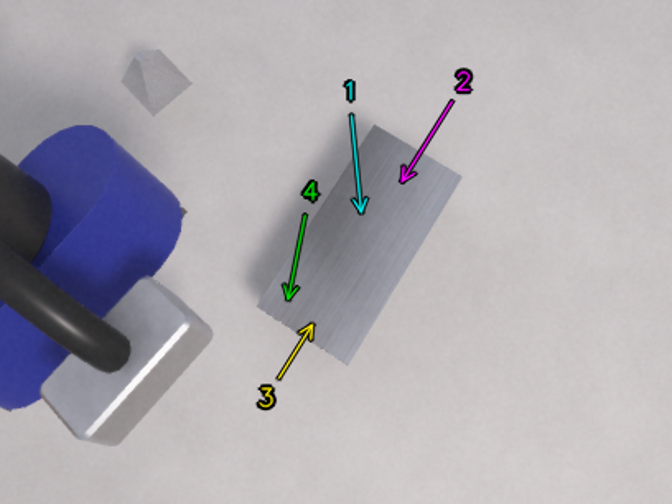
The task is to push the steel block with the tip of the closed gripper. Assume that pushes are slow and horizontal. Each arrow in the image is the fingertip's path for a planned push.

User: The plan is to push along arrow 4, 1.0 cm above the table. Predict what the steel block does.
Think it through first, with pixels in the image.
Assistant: The push goes from (305, 214) to (288, 299).
In the image, it goes mostly down.
The center of mass is at (360, 247). Projected to the push's height, it's at (359, 251).
The push's line passes left of the center of mass.
Pushing down, left of the center of mass, turns it counterclockwise.
Answer: It slides, and turns counterclockwise by about 10° (seen from above).
